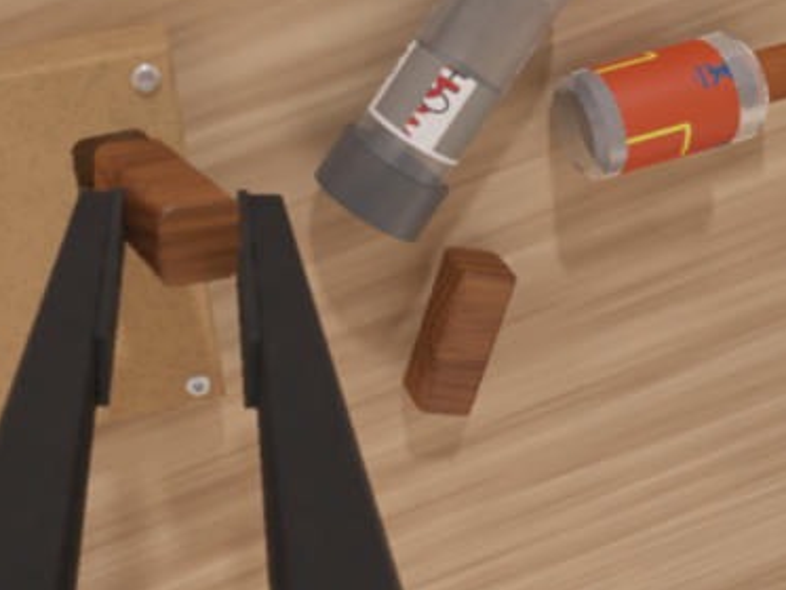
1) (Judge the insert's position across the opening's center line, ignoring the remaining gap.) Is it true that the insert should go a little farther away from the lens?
Yes

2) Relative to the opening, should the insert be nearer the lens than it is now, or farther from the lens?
Farther

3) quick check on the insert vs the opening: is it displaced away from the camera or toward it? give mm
toward the camera, 3.5 mm

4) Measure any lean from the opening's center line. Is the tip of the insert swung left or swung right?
It's swung left.

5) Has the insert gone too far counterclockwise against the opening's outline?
No

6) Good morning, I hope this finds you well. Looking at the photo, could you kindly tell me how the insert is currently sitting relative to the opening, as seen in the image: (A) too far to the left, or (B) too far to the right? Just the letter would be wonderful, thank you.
B

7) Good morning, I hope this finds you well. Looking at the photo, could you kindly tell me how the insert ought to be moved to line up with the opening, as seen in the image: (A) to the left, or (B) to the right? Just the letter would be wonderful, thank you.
A

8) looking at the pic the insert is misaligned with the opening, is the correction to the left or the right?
to the left

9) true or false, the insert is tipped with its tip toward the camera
false

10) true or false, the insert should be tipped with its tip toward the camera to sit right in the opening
true
